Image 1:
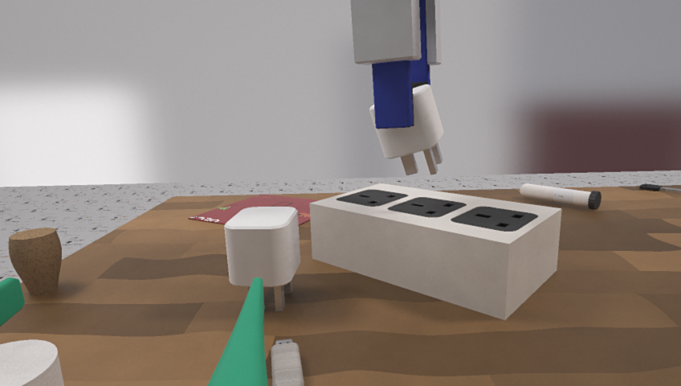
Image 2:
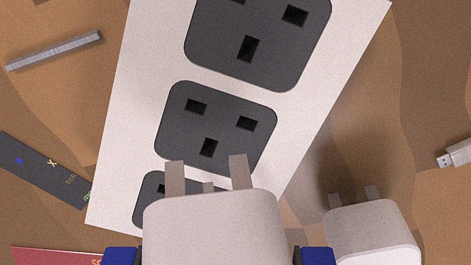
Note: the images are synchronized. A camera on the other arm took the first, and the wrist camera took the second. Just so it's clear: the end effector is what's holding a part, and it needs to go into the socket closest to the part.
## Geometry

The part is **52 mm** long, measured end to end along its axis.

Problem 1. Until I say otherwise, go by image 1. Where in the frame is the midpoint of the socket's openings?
(427, 206)
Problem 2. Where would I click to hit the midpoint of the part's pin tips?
(423, 170)
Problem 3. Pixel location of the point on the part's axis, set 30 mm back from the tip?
(410, 128)
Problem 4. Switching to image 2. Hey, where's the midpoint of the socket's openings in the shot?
(214, 134)
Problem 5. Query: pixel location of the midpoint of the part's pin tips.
(207, 176)
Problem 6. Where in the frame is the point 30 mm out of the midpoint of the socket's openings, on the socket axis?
(209, 180)
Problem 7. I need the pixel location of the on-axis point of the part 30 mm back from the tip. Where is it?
(215, 253)
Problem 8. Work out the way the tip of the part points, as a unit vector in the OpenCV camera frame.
[-0.14, -0.74, 0.66]
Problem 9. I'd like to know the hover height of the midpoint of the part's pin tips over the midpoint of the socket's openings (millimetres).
24 mm
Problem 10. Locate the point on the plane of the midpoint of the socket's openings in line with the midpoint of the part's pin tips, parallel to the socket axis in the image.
(211, 140)
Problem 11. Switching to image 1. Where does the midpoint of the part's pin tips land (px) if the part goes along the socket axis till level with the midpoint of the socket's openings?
(423, 205)
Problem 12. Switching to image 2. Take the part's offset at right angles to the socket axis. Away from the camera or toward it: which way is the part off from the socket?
away
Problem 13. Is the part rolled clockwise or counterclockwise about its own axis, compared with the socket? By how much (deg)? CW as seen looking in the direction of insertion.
counterclockwise, 20.4 degrees
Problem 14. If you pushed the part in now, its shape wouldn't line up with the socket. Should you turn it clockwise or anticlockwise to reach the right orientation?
Turn it clockwise.
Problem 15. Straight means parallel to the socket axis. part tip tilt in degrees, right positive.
-10.4
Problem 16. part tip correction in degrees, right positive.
10.4
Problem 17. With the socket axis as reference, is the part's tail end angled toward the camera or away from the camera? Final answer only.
away
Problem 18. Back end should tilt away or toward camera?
toward
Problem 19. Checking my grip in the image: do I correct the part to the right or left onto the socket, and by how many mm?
Right, 1 mm
